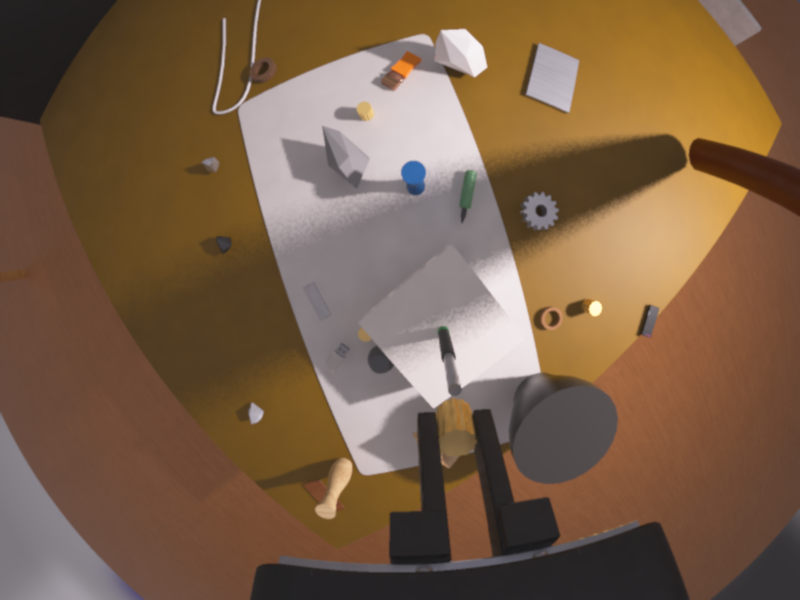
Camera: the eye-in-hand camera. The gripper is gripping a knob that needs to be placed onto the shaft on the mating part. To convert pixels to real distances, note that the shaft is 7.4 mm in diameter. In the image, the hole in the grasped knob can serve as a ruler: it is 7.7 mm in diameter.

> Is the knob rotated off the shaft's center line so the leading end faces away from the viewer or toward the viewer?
Toward
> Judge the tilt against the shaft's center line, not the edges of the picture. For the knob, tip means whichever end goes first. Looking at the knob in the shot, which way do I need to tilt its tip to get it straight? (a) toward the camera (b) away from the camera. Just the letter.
b
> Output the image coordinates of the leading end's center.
(453, 412)
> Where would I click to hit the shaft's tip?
(454, 389)
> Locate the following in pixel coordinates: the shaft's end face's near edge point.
(453, 383)
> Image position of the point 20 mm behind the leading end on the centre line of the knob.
(457, 443)
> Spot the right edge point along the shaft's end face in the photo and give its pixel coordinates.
(461, 388)
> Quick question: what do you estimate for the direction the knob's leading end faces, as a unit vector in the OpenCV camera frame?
[0.06, -0.35, 0.94]
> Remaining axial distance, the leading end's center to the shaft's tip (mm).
24.6 mm
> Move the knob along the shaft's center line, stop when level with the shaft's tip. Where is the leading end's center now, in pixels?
(450, 390)
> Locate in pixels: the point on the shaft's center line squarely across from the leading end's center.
(458, 411)
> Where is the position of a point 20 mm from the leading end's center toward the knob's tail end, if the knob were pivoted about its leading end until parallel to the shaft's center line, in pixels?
(457, 435)
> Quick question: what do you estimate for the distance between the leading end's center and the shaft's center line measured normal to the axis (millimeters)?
2.4 mm
